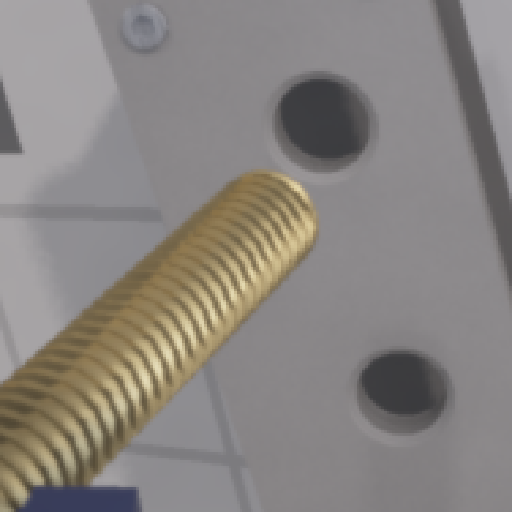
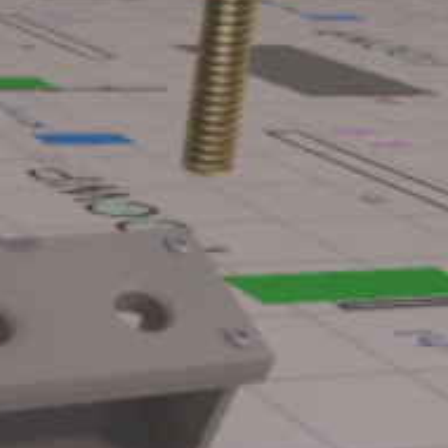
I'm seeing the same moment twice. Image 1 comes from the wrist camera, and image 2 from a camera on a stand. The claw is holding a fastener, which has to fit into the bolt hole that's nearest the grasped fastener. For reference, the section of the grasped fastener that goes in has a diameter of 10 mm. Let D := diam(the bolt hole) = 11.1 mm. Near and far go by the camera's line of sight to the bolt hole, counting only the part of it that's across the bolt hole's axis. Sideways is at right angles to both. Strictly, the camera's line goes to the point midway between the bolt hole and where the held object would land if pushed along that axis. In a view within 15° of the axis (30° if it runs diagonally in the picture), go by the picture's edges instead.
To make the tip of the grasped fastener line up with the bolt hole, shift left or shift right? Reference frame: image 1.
Right
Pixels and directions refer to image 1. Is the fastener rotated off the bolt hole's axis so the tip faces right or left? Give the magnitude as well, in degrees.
11° right
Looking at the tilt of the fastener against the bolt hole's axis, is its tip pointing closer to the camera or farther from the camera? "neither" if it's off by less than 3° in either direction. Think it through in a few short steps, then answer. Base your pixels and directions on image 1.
Tip at (272, 215)
30 mm back along its center line: (113, 368)
If it were straight, that would be at (214, 336)
The difference has a component of 80.0 px farther from the camera
At about 11.77 px/mm, that's 80.0 / 11.77 = 6.8 mm
Its rear end leans asin(6.8 / 30) = 13° that way, so its tip points closer to the camera
Answer: Closer
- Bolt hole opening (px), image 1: (320, 128)
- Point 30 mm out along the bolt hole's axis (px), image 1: (283, 207)
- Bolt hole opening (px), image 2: (142, 307)
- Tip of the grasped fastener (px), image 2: (206, 167)
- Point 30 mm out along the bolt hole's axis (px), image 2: (192, 189)
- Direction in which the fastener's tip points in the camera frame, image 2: [-0.08, 0.96, 0.28]
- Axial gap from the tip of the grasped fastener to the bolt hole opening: 35.4 mm
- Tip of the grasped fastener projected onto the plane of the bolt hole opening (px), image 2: (147, 306)
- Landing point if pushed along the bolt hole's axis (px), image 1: (318, 121)
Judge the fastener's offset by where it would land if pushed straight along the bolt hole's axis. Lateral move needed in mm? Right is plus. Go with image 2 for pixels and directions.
-0.7 mm
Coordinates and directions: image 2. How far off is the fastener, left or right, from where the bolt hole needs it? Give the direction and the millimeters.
0.7 mm right
